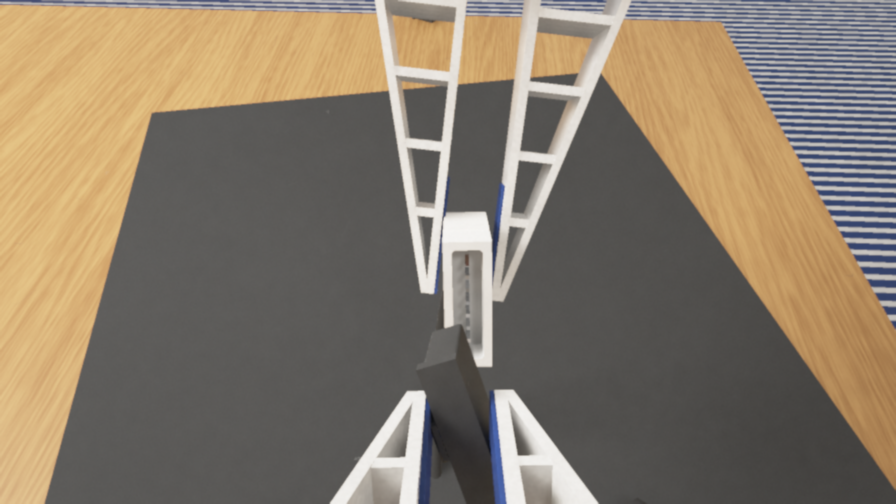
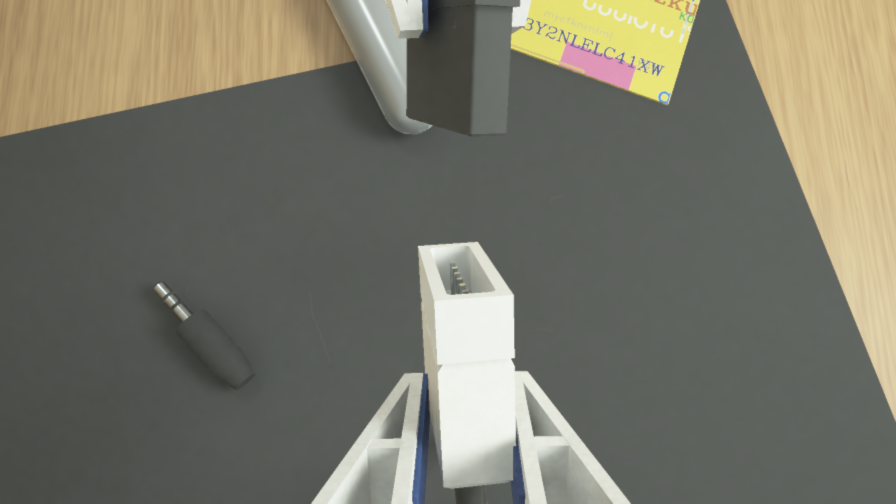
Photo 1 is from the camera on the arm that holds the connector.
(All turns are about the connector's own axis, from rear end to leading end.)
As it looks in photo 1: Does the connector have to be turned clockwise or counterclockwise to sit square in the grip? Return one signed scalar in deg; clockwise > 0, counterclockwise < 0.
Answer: 18

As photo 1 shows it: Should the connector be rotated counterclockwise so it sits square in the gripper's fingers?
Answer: no

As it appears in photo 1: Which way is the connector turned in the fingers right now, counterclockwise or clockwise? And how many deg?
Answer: counterclockwise, 18 deg

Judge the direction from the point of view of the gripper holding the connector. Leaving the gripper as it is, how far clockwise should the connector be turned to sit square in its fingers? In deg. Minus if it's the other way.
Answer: 18
